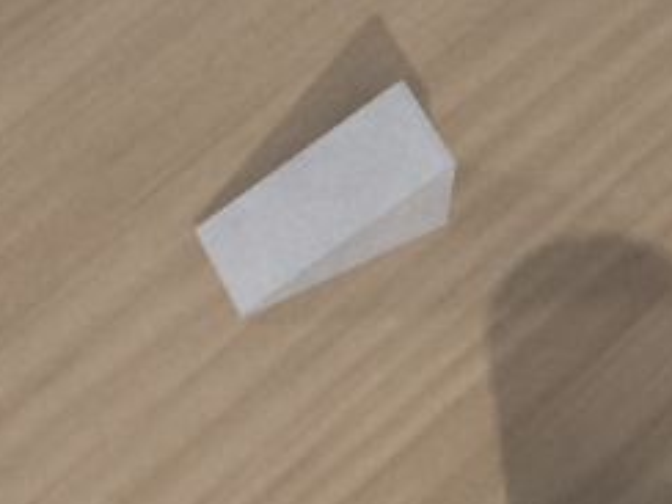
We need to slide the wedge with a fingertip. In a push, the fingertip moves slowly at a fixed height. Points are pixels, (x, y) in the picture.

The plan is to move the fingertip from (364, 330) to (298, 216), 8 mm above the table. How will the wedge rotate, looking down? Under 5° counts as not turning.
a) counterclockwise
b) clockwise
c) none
b
